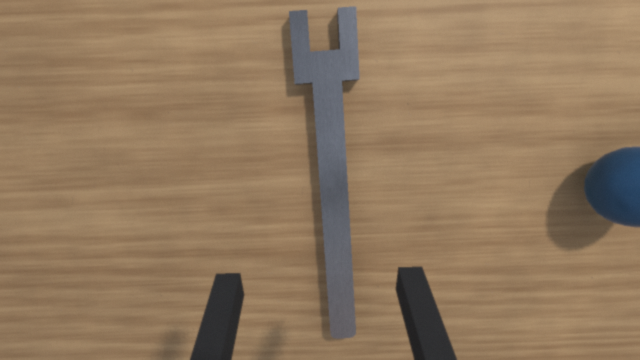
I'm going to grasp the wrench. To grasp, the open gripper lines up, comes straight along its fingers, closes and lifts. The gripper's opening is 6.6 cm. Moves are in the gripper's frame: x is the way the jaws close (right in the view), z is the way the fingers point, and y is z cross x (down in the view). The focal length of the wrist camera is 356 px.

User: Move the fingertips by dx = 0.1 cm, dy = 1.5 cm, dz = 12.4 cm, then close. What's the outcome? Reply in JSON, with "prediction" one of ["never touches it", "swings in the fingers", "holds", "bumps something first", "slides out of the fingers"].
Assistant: {"prediction": "holds"}

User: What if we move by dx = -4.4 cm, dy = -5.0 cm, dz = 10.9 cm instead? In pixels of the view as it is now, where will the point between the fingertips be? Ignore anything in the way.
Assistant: (243, 91)

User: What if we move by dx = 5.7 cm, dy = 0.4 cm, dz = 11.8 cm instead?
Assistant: (395, 157)

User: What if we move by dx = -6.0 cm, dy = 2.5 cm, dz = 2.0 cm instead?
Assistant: (201, 290)

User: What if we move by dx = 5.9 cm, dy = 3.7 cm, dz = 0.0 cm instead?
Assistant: (443, 331)

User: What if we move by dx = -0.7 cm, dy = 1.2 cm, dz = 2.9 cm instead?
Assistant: (306, 255)

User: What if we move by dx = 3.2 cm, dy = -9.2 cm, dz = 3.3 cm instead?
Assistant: (396, 36)

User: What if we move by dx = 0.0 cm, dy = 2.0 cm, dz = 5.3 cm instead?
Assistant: (318, 236)

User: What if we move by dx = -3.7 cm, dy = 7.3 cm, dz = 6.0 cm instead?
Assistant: (265, 292)
